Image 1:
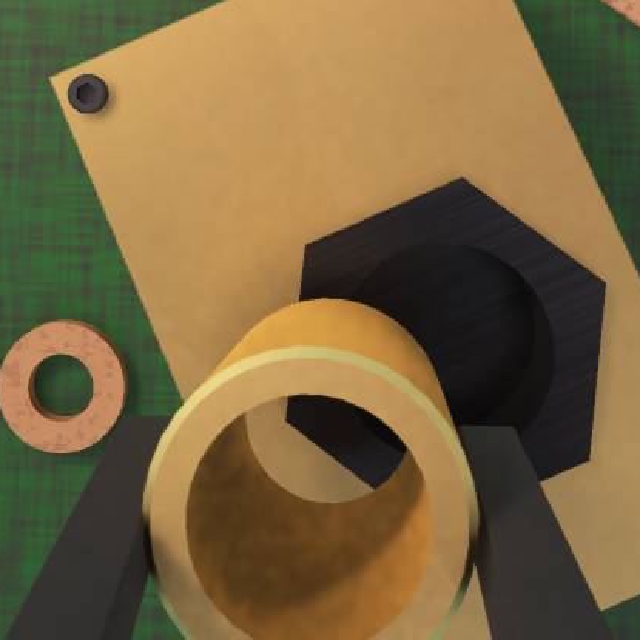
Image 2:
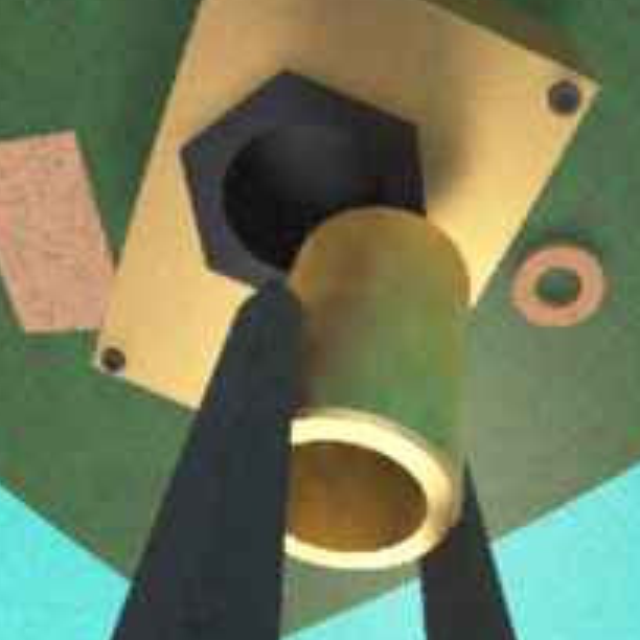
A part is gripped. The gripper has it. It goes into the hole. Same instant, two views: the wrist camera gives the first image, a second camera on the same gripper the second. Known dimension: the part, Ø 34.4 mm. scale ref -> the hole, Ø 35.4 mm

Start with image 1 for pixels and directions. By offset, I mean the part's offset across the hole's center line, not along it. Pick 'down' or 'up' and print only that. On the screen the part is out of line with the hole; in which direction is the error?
down
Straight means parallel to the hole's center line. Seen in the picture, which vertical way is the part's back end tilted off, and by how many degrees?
Up, 3.2°
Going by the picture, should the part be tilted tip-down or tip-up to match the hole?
tip-up
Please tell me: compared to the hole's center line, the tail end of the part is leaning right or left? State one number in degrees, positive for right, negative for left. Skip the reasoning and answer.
-0.5
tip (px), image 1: x=329, y=415
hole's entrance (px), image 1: x=445, y=352
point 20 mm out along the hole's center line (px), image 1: x=455, y=379
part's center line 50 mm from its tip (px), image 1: x=310, y=509
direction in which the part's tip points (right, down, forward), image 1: [0.06, 0.13, 0.99]
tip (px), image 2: x=381, y=285
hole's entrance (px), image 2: x=304, y=203
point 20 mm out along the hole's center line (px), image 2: x=287, y=249
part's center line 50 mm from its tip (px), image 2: x=344, y=477
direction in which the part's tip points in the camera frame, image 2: [0.14, -0.52, 0.84]
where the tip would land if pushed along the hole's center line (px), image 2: x=387, y=244
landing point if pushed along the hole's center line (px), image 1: x=332, y=390
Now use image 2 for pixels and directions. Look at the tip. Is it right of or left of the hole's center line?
right
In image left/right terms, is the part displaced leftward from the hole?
No
